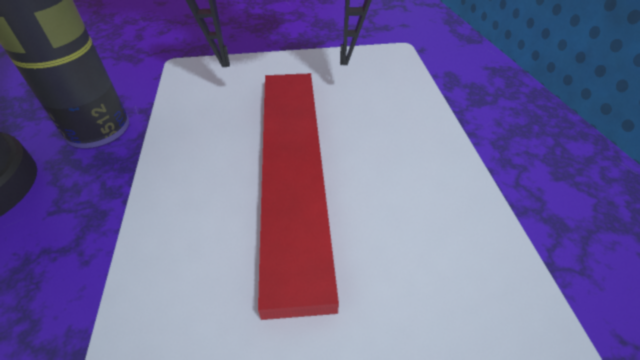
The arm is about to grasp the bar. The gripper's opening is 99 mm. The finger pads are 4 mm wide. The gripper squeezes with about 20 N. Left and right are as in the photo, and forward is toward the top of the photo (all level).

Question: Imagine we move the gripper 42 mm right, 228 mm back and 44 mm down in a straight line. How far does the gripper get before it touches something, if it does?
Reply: About 170 mm
